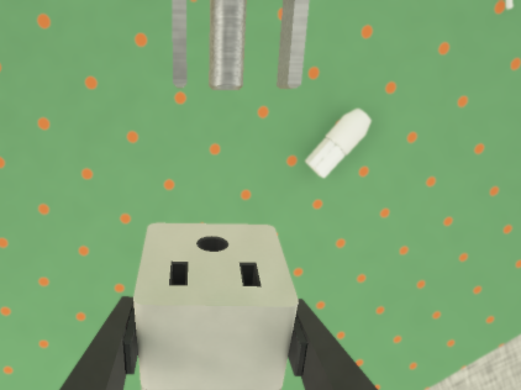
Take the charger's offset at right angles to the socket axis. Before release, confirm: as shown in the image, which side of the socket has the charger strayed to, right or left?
Right

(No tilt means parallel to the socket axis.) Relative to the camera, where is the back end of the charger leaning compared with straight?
Away from the camera

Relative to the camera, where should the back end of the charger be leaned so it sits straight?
Toward the camera

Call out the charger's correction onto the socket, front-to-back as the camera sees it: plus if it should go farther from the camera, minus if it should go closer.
+9.9 mm

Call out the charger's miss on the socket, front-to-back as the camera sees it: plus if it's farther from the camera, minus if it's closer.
-9.9 mm
